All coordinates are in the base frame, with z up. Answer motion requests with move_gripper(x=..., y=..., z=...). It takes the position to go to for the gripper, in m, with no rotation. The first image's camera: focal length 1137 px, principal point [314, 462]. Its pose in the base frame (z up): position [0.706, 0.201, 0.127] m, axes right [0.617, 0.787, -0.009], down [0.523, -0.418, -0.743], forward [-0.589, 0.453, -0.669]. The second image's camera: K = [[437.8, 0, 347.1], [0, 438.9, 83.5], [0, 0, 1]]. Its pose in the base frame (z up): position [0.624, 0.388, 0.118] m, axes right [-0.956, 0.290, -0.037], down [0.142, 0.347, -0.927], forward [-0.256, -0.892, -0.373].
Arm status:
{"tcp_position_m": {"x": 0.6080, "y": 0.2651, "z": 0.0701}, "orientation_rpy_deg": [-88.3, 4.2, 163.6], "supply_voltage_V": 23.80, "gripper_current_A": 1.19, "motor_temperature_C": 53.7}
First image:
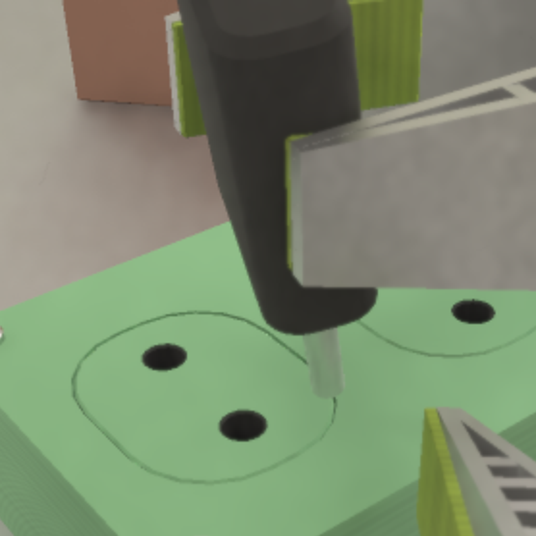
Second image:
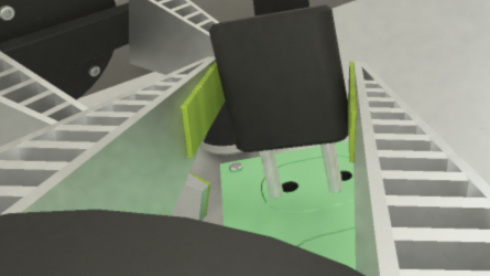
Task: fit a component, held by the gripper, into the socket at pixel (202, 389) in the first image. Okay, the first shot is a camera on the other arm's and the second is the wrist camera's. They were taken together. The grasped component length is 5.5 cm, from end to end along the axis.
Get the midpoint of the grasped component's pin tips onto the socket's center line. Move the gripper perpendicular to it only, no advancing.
move_gripper(x=0.6018, y=0.2513, z=0.0701)

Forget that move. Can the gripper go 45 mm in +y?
move_gripper(x=0.6080, y=0.3101, z=0.0701)

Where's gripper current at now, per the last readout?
1.19 A
